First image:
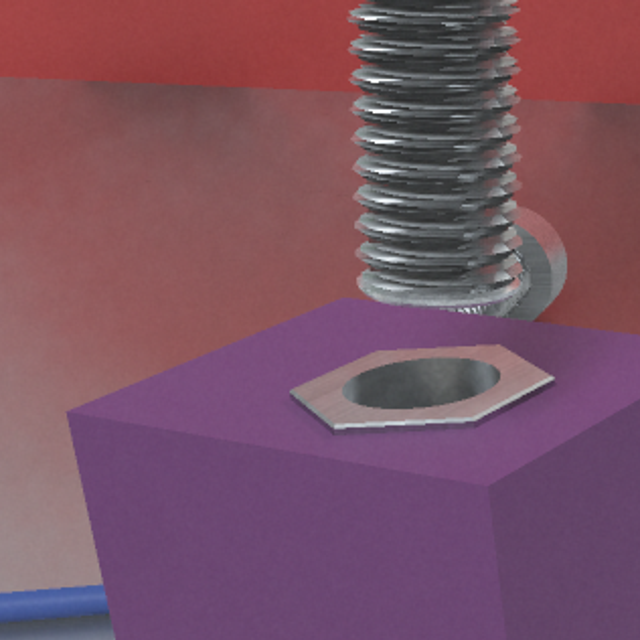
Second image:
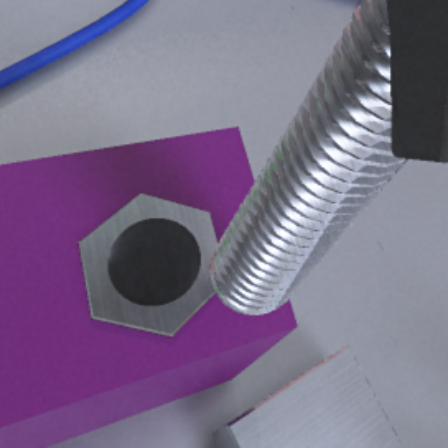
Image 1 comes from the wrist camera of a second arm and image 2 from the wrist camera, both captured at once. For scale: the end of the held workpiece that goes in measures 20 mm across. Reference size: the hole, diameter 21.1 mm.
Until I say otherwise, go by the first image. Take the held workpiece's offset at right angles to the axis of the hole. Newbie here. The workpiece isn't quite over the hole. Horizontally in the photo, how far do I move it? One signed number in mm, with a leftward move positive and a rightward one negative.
+3.8 mm
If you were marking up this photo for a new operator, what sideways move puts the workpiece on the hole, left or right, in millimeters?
Left, 3.8 mm
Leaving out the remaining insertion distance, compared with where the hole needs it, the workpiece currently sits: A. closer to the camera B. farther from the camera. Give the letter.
A
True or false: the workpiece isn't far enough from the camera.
True
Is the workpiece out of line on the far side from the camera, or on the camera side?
On the camera side, 20.1 mm.
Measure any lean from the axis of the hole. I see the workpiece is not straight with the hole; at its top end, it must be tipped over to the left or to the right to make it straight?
It must be tipped to the left.
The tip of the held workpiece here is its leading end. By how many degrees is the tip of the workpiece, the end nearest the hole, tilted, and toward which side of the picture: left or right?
6° to the left
